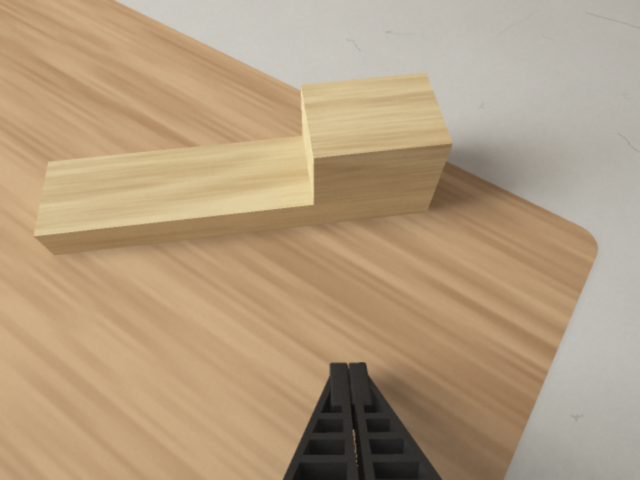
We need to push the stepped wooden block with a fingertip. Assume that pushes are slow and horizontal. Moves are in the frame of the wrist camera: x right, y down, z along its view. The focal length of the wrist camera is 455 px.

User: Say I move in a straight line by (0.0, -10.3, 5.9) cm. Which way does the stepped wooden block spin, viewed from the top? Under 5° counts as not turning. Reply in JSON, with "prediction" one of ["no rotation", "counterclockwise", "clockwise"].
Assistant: {"prediction": "counterclockwise"}

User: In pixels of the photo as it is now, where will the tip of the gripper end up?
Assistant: (340, 105)

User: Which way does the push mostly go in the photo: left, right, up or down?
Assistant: up
